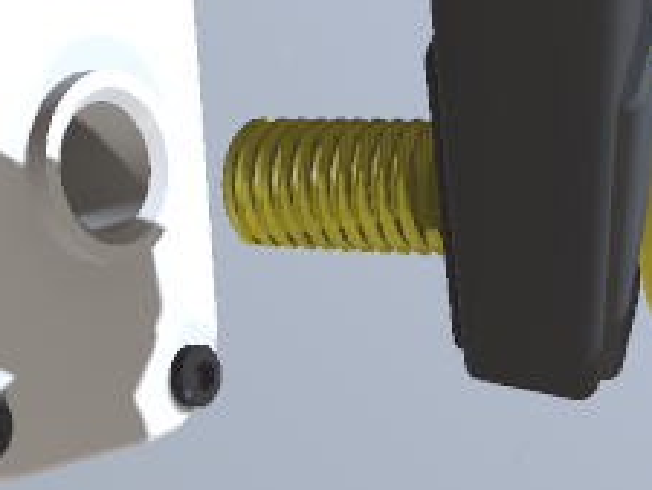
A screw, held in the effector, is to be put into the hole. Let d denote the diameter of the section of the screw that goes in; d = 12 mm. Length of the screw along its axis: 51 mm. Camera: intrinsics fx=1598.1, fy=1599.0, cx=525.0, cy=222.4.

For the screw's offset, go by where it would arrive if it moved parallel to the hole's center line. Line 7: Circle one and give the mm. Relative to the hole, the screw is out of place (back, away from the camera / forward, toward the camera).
Back, away from the camera, 2.6 mm
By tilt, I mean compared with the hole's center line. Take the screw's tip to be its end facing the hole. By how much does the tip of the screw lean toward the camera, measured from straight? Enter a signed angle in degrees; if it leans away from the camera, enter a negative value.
5°
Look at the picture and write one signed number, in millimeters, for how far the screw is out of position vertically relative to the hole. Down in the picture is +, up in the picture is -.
+2.2 mm
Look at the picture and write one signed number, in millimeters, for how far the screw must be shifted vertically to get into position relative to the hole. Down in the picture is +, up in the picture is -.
-2.2 mm
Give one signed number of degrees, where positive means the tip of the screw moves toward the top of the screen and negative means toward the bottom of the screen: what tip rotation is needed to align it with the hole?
-4
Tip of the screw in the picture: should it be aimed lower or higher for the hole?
lower
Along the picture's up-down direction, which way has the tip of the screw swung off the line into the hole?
Upward
